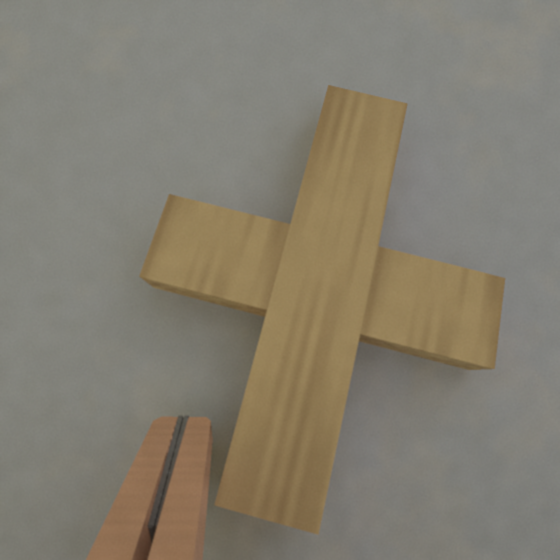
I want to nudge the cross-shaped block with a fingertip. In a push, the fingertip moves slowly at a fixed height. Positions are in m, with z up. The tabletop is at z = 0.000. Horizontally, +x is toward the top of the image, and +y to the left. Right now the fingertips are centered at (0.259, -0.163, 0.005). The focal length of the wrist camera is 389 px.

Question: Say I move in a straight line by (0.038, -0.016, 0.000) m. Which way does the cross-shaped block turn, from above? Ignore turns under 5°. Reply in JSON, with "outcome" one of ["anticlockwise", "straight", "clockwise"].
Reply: {"outcome": "clockwise"}
